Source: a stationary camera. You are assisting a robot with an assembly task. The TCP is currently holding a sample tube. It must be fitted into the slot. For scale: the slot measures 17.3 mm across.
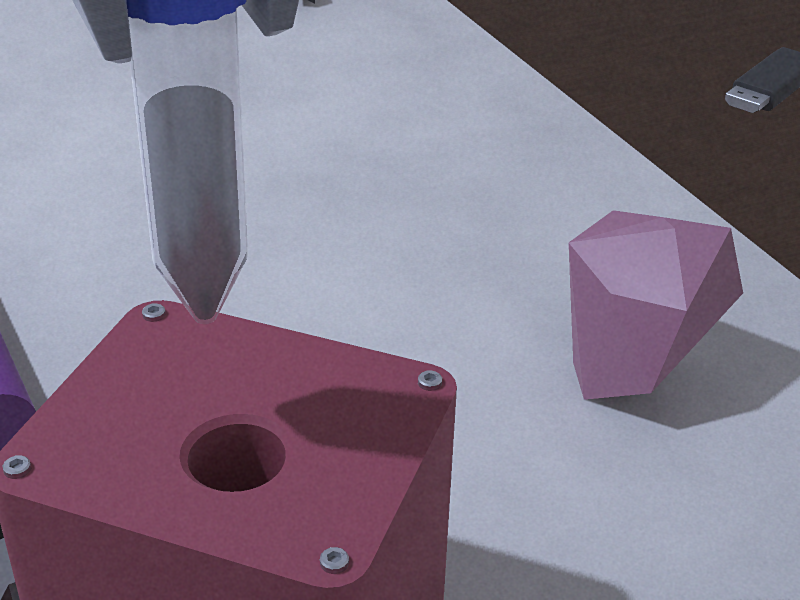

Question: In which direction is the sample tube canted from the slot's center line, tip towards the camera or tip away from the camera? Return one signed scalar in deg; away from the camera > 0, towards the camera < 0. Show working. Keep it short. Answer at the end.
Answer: If it were straight, the sample tube would be seen about 53° from end-on
It's seen about 48° from end-on
Its rear end leans 53 - 48 = 5° towards the camera, so its tip points away from the camera
So: +5

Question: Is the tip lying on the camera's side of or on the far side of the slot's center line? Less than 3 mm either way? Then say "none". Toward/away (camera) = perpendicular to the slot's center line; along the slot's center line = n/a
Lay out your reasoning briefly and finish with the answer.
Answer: Tip at [205, 316], slot at [236, 451]
Gap along the axis ≈ 21.0 mm
Pushed straight in, it lands at [214, 407]
Its miss has a component of 45.9 px away from the camera
Scale that way ≈ 3.72 px/mm
Offset = 45.9 / 3.72 = 12.3 mm
So: Far side

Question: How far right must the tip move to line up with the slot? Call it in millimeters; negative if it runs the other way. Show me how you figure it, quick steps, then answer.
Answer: Tip at [205, 316], slot at [236, 451]
Gap along the axis ≈ 21.0 mm
Pushed straight in, it lands at [214, 407]
Its miss has a component of 18.4 px left
Scale that way ≈ 5.6 px/mm
Offset = 18.4 / 5.6 = 3.3 mm
So: +3.3

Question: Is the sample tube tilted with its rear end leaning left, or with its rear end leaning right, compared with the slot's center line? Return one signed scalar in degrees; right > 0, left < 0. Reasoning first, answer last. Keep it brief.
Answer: Tip at [205, 316]
50 mm back along its center line: [185, 64]
If it were straight, that would be at [179, 50]
The difference has a component of 4.4 px right
At about 6.84 px/mm, that's 4.4 / 6.84 = 0.6 mm
Its rear end leans asin(0.6 / 50) = 1° that way, so its tip points left
So: +1
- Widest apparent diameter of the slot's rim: 98 px
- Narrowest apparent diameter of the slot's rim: 67 px
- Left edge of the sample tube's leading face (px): [193, 317]
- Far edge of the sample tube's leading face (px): [204, 309]
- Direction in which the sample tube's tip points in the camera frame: [-0.05, 0.75, 0.66]
